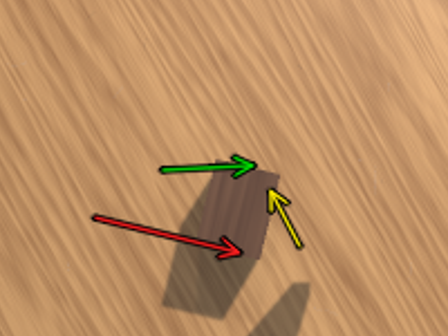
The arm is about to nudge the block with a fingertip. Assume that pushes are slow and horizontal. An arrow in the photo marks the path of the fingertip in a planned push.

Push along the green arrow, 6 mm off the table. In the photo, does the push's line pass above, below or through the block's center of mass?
Above it

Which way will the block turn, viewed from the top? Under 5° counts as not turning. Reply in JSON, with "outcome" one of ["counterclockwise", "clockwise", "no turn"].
{"outcome": "clockwise"}
